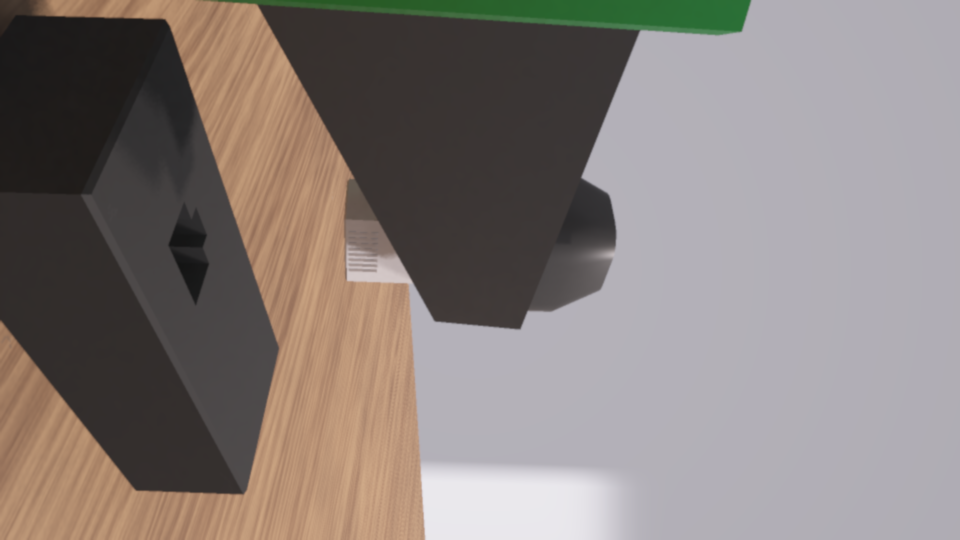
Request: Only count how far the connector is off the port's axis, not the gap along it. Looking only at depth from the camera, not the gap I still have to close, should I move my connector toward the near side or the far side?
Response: Toward the far side.
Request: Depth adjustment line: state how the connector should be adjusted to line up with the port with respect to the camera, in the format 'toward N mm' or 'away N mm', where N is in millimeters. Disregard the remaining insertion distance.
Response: away 0.8 mm
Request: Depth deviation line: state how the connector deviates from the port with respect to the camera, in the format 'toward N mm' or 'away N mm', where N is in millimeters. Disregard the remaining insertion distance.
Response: toward 0.8 mm
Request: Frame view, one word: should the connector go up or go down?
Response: down
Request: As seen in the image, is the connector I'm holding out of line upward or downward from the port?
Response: upward
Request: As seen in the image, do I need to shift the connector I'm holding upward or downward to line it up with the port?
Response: downward
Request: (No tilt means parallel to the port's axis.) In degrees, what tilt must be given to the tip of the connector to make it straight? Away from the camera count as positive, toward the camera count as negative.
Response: +8°
